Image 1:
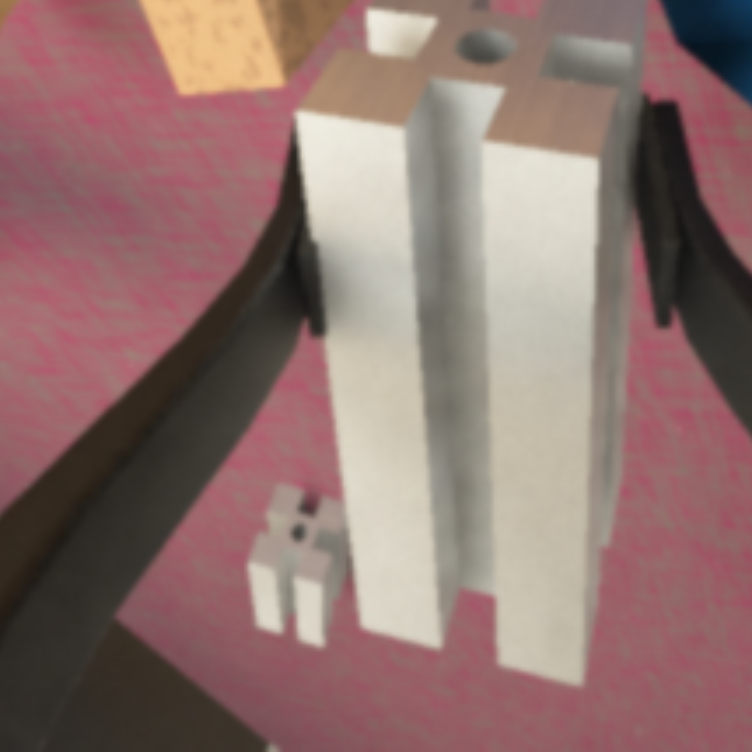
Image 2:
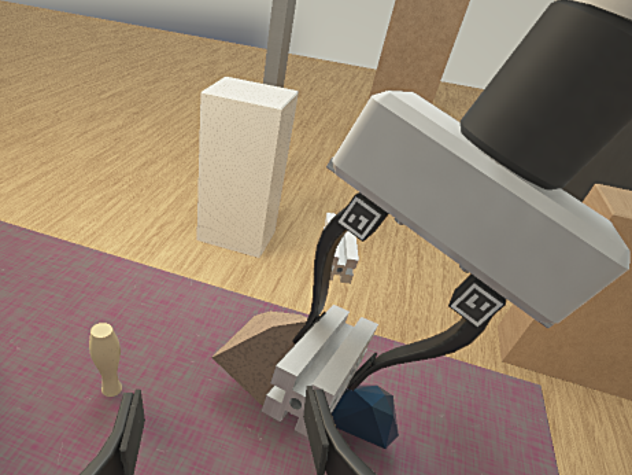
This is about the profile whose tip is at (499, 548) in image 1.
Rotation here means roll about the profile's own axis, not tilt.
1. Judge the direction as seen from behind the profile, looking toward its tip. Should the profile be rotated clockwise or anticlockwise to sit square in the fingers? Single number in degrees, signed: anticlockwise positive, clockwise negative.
16.3

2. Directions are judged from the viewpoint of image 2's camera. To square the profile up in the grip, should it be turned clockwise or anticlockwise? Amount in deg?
clockwise, 16.3°
